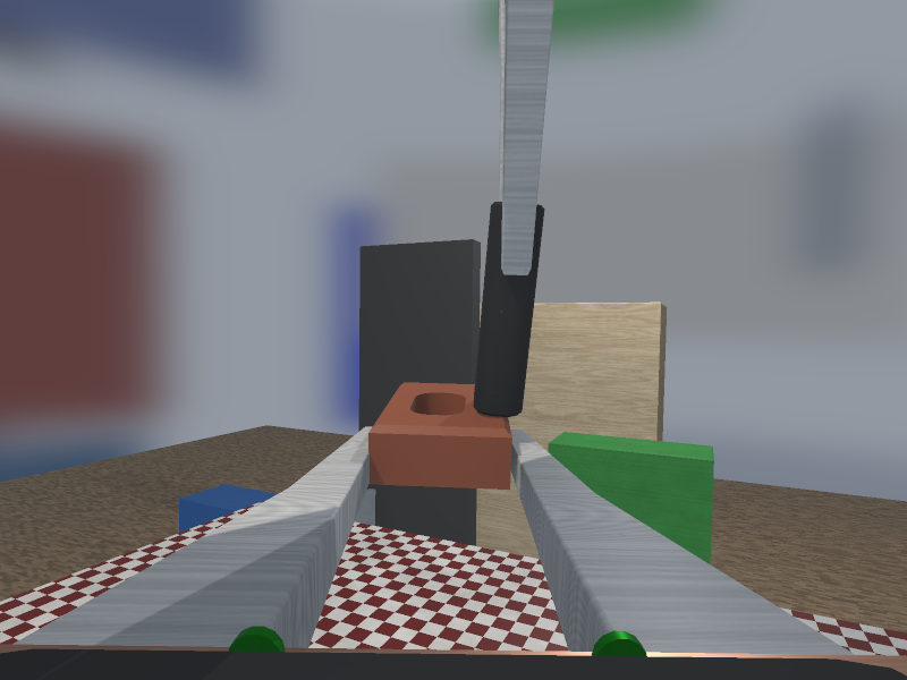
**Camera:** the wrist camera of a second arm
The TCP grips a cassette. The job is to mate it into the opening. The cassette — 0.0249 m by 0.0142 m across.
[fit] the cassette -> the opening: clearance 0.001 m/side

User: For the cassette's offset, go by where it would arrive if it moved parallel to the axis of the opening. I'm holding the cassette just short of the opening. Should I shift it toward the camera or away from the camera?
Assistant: I should shift it away from the camera.

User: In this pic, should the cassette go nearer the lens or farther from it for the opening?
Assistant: Farther

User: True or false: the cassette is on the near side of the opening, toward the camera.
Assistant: True

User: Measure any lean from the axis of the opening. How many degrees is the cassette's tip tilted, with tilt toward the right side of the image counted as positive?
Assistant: -3°

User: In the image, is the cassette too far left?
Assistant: No

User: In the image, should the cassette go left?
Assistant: Yes

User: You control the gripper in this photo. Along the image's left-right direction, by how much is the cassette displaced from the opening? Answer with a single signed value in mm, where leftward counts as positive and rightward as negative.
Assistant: -17.6 mm

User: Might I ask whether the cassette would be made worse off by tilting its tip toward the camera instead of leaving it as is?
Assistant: No

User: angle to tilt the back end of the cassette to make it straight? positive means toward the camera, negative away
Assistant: -4°

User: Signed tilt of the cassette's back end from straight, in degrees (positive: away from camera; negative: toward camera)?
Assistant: -4°
